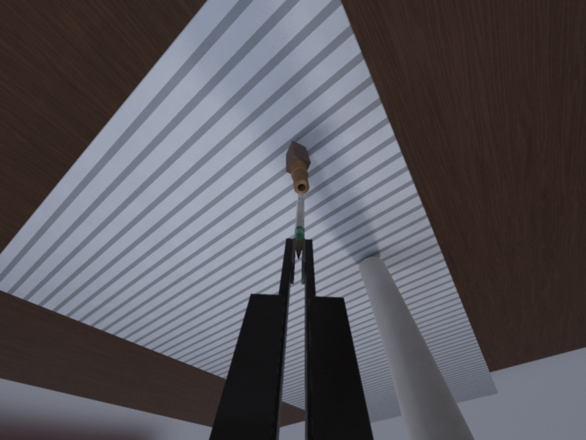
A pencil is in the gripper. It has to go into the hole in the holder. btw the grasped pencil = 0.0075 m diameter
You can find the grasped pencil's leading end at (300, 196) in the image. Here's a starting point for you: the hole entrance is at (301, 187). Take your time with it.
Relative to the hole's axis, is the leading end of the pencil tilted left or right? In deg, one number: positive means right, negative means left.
4

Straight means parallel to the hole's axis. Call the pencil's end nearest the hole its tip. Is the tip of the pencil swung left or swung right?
It's swung right.

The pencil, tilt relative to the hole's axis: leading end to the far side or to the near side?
Far side

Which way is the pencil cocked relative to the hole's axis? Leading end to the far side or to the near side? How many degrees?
5 degrees to the far side

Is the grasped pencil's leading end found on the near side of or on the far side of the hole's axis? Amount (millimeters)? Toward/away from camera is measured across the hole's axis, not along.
4 mm to the far side

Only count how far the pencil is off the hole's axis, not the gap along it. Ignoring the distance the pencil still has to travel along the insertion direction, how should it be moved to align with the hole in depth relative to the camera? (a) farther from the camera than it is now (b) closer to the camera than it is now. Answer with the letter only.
b

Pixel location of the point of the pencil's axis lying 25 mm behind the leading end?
(300, 205)

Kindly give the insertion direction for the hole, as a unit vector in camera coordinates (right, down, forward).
[-0.05, -0.57, 0.82]

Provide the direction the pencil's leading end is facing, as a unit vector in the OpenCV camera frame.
[0.03, -0.50, 0.87]

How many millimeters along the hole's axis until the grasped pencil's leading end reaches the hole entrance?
Hard to tell from this far: about 0 to 23 mm. A closer look would help.

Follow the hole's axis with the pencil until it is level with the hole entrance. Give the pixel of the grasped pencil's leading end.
(300, 191)

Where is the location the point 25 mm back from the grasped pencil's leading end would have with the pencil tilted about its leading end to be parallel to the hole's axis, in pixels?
(302, 207)

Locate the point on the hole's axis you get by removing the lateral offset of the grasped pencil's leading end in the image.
(302, 192)
